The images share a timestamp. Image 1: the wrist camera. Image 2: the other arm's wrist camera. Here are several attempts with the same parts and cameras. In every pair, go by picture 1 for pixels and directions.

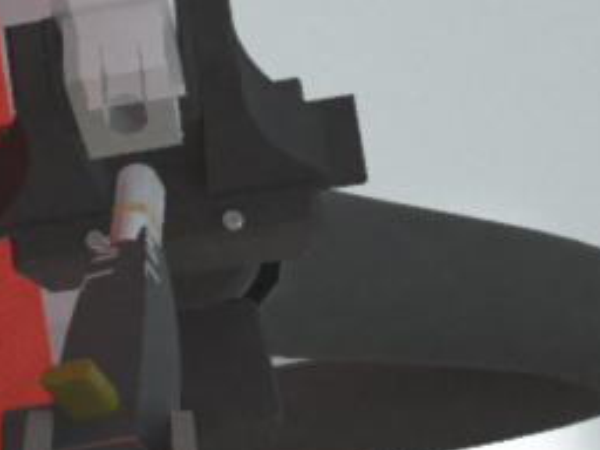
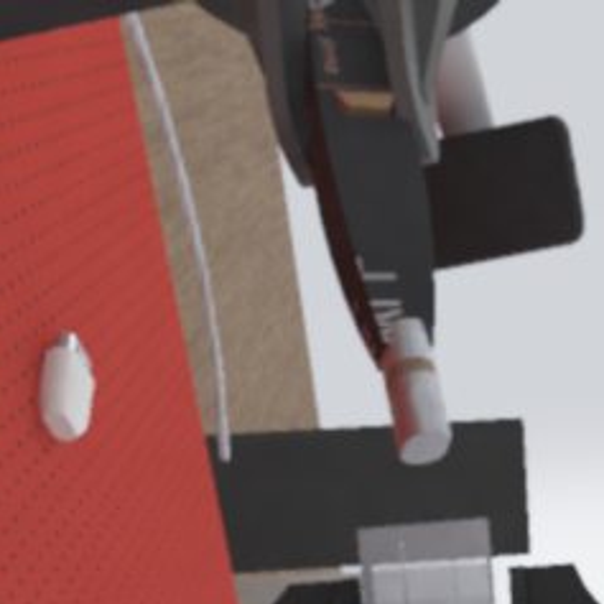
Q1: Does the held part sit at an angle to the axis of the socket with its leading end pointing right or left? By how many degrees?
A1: Right, 8 degrees

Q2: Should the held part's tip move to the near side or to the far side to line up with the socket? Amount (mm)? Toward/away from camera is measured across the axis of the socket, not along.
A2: Near side, 4.2 mm

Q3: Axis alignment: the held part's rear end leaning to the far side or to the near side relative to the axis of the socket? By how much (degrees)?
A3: Near side, 9 degrees

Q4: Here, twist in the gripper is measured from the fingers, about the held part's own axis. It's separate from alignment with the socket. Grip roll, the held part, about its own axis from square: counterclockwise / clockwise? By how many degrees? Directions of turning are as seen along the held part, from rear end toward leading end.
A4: Counterclockwise, 26 degrees

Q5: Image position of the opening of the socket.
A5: (125, 114)

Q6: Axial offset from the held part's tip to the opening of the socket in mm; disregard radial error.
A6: 10.6 mm

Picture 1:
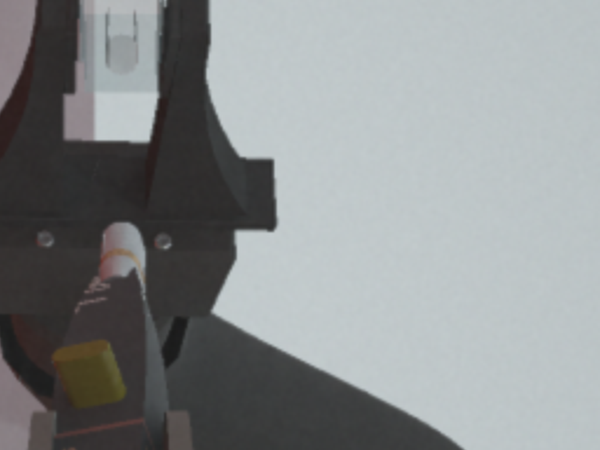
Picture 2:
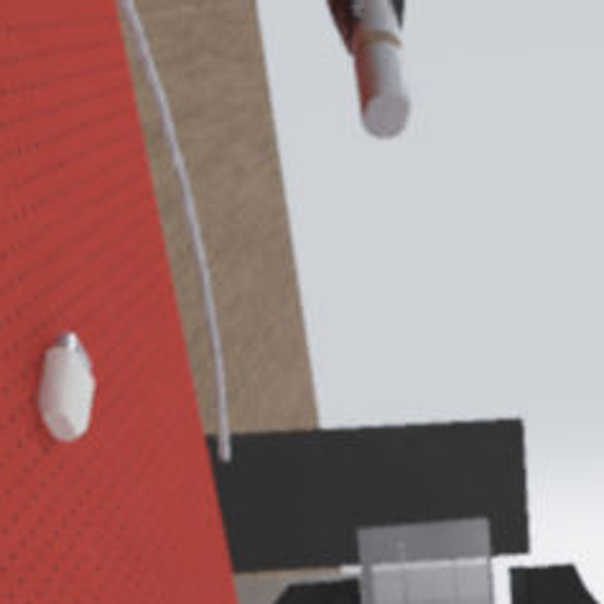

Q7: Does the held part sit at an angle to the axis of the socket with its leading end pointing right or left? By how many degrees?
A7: Right, 2 degrees

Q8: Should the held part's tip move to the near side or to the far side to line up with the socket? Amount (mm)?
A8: Near side, 0.2 mm

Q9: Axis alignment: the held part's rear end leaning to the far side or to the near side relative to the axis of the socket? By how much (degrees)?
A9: Near side, 10 degrees

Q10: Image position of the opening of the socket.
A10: (121, 54)

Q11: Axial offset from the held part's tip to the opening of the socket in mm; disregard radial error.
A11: 57.6 mm
